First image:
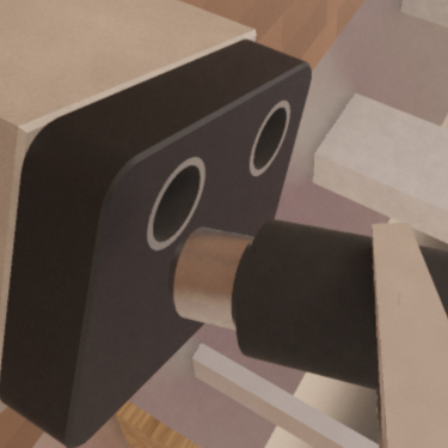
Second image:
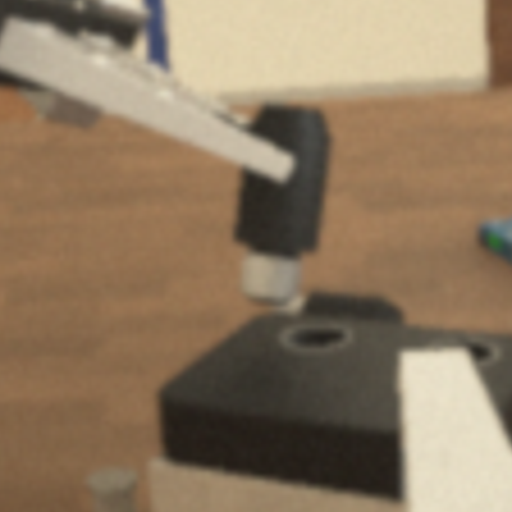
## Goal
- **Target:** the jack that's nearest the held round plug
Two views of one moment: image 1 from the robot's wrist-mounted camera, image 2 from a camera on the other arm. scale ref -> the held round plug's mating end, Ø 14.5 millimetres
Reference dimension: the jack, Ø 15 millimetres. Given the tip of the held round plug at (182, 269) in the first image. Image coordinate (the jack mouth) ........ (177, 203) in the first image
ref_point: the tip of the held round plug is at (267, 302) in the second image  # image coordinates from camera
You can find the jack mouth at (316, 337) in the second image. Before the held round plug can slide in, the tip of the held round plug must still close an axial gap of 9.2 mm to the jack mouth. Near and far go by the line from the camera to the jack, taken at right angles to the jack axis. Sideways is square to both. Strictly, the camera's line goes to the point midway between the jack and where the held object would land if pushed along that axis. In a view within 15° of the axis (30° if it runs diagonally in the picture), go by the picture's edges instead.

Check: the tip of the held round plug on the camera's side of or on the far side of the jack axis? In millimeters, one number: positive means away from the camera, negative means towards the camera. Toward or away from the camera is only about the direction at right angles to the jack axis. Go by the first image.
-7.0

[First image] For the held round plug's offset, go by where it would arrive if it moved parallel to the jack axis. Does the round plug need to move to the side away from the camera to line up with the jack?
Yes

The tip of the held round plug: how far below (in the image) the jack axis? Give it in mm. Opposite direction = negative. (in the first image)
9.3

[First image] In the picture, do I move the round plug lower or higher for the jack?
Move it higher in the picture.

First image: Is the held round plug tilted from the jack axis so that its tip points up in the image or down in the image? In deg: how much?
down, 14 deg

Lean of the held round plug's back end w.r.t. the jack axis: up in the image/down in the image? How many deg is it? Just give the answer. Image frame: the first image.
up, 14 deg
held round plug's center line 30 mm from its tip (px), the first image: (363, 308)
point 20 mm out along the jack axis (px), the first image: (275, 252)
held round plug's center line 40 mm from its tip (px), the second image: (288, 140)
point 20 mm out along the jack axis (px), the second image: (312, 259)
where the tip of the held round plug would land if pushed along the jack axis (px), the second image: (270, 336)
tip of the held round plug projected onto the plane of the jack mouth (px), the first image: (137, 245)
